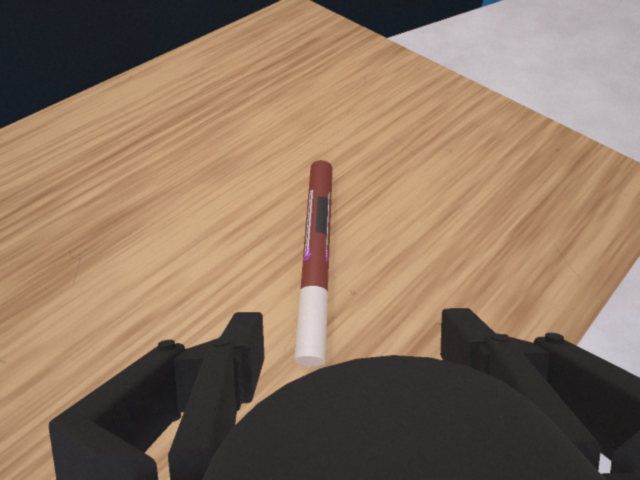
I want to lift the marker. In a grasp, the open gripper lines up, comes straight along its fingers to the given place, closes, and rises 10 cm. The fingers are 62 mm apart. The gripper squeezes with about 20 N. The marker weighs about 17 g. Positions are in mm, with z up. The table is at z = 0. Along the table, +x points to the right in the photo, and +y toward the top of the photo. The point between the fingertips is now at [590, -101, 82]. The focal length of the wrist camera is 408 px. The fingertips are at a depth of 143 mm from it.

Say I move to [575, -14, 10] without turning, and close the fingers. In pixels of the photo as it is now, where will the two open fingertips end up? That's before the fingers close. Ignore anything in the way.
[266, 246] and [367, 244]

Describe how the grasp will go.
It's held firmly, and lifts cleanly.

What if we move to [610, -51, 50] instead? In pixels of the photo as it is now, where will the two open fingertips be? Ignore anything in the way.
[321, 261] and [449, 259]

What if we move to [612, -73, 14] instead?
[326, 335] and [444, 332]

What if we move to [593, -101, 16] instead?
[288, 388] and [417, 385]

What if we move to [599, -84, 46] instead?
[298, 331] and [436, 328]
